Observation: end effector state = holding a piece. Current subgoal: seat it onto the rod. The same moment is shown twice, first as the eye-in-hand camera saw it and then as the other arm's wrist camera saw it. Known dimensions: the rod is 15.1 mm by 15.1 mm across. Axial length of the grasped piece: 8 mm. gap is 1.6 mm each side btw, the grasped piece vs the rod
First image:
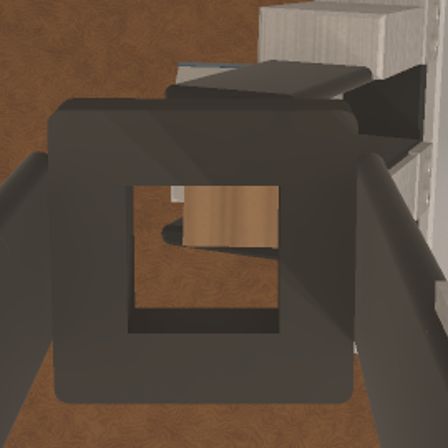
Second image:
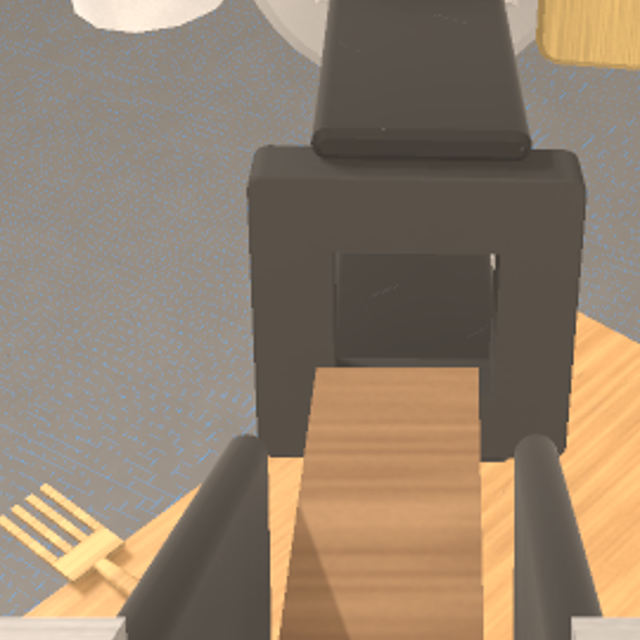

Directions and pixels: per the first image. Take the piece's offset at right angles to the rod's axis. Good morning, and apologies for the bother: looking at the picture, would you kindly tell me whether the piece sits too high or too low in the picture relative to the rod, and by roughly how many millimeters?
Too high, by 1.0 mm
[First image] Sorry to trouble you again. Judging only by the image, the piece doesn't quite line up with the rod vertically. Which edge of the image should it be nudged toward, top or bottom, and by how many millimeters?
Bottom, 1.0 mm
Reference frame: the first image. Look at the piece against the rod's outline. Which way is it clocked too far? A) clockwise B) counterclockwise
B
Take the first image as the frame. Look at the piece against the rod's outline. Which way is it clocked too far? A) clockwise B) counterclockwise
B
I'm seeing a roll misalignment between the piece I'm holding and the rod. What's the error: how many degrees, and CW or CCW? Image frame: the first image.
2° CCW
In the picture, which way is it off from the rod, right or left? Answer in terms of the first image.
left
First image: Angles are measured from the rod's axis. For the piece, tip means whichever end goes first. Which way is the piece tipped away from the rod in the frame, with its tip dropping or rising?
rising
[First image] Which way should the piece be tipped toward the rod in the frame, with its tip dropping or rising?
dropping
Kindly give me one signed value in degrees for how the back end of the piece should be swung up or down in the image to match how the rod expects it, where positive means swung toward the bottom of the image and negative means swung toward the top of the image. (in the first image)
-2°
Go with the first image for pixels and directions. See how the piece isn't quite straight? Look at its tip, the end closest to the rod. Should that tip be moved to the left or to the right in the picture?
Left
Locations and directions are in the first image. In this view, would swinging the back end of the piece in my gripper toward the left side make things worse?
Yes
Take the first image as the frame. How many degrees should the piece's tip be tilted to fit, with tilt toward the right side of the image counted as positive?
-3°
